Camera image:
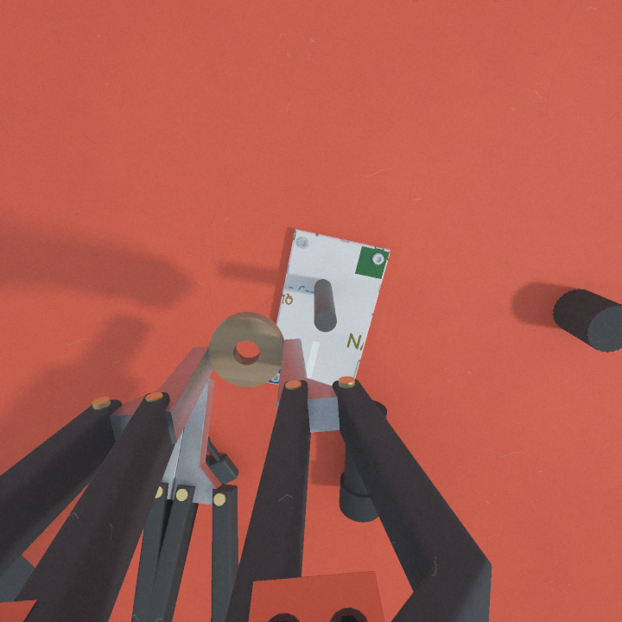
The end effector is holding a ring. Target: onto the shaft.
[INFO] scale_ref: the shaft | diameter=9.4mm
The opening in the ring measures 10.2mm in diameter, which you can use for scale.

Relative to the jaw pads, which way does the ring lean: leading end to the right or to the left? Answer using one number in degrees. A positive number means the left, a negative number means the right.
0

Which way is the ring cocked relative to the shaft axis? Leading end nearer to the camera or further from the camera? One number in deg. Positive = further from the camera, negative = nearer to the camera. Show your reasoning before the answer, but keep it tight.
If it were straight, the ring would be seen about 25° from end-on
It's seen about 22° from end-on
Its rear end leans 25 - 22 = 3° nearer to the camera, so its leading end points further from the camera
=> +3

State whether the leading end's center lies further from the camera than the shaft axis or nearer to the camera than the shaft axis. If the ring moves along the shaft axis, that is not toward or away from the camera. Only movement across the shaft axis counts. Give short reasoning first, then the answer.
Leading end at [248, 346], shaft at [325, 321]
Gap along the axis ≈ 6.3 mm
Pushed straight on, it lands at [251, 340]
Its miss has a component of 30.9 px further from the camera
Scale that way ≈ 2.24 px/mm
Offset = 30.9 / 2.24 = 13.8 mm
=> Further

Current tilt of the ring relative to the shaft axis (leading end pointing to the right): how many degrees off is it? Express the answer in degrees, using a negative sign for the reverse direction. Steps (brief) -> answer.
Leading end at [248, 346]
10 mm back along its center line: [245, 355]
If it were straight, that would be at [244, 356]
The difference has a component of 0.7 px to the right
At about 2.64 px/mm, that's 0.7 / 2.64 = 0.3 mm
Its rear end leans asin(0.3 / 10) = 2° that way, so its leading end points to the left
=> -2

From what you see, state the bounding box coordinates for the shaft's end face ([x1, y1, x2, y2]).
[314, 310, 336, 332]

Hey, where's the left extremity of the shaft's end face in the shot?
[314, 319]

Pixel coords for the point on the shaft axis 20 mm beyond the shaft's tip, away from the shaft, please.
[326, 340]

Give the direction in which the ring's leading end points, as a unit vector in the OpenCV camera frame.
[-0.02, -0.28, 0.96]

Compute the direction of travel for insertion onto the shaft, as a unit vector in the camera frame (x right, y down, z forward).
[0.01, -0.31, 0.95]

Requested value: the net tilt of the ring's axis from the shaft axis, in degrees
3 degrees
